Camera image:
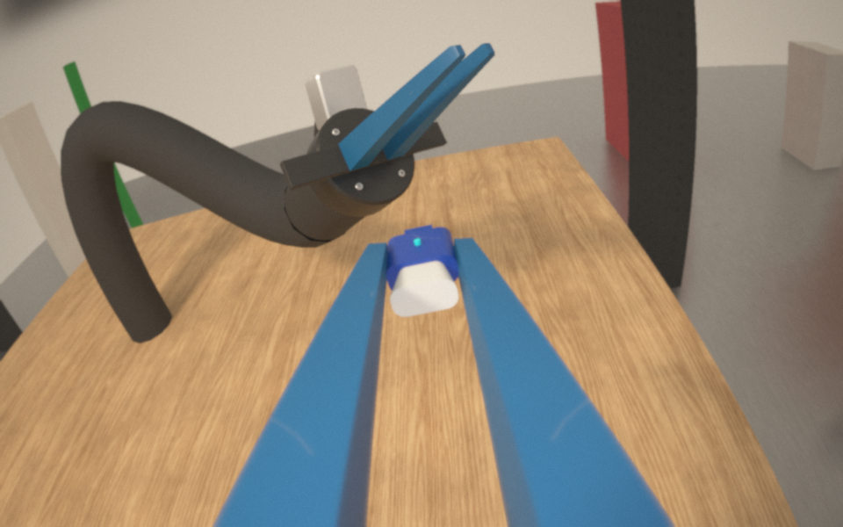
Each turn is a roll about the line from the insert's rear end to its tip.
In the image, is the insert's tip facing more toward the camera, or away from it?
Away
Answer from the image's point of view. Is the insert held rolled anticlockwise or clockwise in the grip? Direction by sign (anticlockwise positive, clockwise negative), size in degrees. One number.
9
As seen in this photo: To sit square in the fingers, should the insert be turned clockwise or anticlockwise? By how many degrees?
Clockwise, 9°
